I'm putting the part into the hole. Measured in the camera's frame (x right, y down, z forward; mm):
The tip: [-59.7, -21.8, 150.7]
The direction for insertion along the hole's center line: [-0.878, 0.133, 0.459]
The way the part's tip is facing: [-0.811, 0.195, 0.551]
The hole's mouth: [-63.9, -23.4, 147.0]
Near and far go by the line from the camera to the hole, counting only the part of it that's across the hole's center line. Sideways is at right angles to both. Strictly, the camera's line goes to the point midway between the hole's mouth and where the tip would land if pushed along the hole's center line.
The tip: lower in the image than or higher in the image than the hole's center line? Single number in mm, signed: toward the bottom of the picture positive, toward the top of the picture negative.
+3.5
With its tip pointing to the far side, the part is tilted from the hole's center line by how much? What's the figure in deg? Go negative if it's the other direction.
+4.8
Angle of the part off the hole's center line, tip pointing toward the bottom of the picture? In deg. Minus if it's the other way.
+5.7
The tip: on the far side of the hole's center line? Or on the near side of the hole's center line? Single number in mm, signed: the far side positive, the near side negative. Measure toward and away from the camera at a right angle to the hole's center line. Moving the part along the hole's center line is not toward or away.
+4.2
